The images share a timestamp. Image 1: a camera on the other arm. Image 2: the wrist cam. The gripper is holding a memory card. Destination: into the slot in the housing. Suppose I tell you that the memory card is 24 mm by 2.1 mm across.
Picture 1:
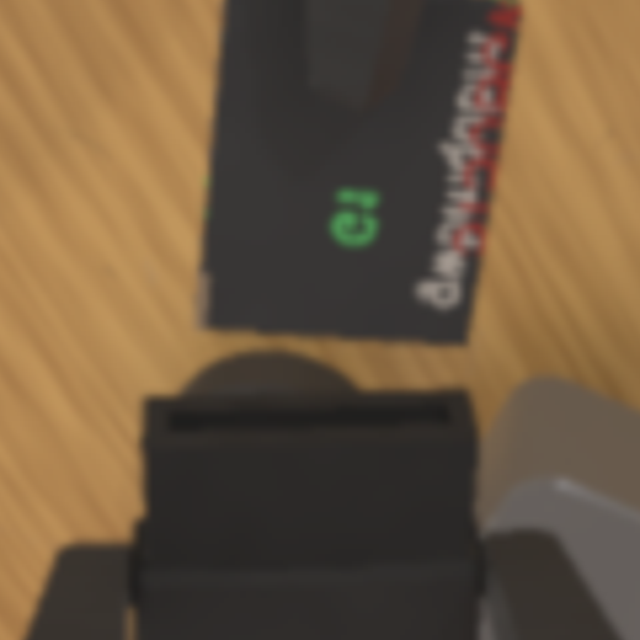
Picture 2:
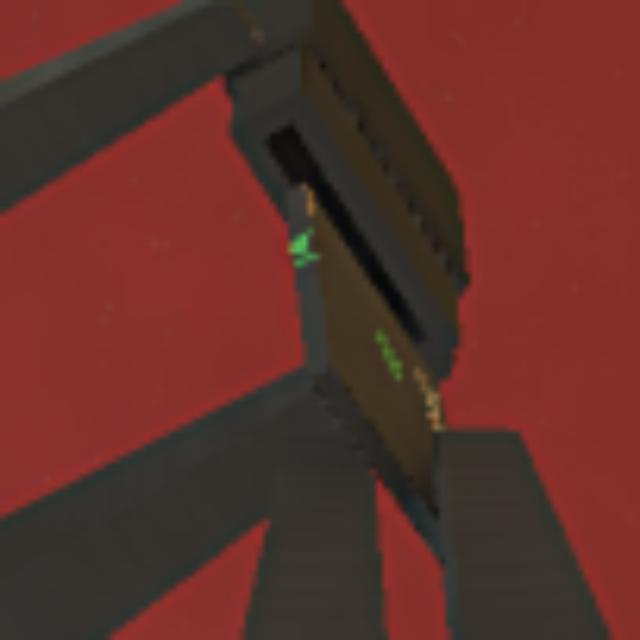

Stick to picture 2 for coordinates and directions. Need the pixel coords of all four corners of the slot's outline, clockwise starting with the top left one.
(262, 139), (292, 122), (428, 337), (399, 352)
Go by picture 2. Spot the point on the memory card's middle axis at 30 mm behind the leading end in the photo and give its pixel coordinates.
(396, 471)
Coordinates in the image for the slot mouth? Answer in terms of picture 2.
(346, 240)
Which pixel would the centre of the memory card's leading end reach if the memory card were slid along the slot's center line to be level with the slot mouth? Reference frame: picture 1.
(329, 413)
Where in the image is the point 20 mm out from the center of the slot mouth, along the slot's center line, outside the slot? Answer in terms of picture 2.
(345, 332)
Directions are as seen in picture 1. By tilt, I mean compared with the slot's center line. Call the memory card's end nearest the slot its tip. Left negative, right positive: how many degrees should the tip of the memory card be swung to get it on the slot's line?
6°
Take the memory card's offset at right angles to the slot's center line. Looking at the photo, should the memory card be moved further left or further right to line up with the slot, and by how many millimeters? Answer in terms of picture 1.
Further left, 2 mm
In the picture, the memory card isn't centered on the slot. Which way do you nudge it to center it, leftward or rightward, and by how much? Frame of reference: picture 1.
Leftward, 2 mm
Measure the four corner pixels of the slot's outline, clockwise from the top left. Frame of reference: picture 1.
(168, 410), (446, 403), (450, 423), (168, 431)
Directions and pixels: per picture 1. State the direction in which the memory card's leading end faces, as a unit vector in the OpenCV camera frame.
[-0.09, 0.91, 0.40]
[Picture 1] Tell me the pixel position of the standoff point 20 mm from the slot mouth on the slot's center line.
(311, 221)
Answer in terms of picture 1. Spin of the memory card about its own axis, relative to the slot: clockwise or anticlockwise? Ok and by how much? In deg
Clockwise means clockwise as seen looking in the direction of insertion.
0 degrees
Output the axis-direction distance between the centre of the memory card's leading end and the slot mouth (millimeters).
8 mm
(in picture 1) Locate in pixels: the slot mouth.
(309, 417)
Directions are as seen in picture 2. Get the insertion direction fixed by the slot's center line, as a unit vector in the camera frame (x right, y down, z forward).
[0.00, -0.26, 0.96]
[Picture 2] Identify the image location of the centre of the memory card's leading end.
(362, 289)
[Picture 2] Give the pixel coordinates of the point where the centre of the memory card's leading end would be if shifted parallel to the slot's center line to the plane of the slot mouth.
(362, 253)
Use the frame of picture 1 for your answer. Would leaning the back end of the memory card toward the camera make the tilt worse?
No
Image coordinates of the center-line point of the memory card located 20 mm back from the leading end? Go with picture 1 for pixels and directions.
(358, 124)
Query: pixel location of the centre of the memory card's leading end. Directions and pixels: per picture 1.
(331, 334)
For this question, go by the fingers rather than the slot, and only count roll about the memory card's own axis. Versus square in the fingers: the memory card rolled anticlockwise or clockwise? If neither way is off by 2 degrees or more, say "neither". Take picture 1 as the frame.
anticlockwise
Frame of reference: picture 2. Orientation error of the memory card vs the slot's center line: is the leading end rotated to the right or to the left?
left
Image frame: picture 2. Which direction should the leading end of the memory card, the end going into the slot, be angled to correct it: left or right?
right
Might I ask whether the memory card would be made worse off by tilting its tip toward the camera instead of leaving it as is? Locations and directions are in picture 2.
Yes
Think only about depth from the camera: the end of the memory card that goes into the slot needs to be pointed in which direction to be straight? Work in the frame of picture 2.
Away from the camera
